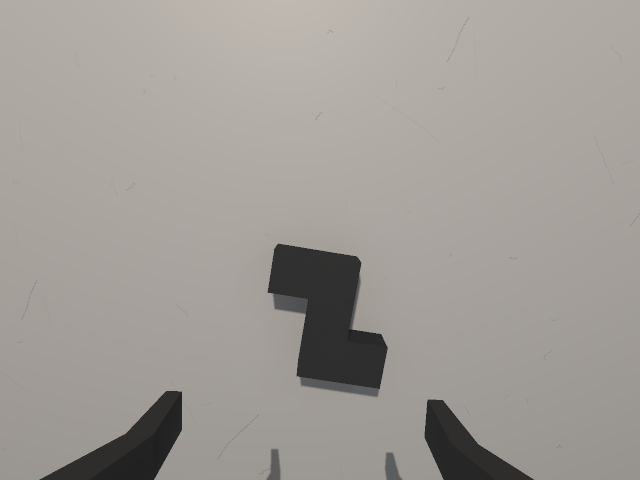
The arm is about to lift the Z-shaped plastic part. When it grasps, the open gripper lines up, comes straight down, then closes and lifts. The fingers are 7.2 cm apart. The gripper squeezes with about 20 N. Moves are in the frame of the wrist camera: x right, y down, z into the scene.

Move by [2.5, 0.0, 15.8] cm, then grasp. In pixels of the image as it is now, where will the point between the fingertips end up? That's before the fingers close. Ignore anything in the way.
[348, 311]

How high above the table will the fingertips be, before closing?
0.3 cm

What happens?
It's held firmly, and lifts cleanly.

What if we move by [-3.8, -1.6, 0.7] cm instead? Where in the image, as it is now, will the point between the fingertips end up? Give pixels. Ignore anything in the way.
[186, 352]

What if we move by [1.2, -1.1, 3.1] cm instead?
[339, 348]
